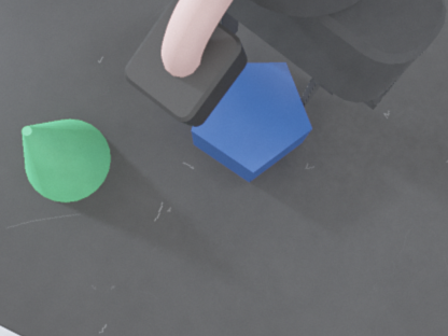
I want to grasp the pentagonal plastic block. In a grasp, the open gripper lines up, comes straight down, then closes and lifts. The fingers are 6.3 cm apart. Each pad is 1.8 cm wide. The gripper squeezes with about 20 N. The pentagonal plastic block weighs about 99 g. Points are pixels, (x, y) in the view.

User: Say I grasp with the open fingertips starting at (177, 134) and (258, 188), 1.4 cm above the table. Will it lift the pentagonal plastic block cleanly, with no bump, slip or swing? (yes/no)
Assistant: yes
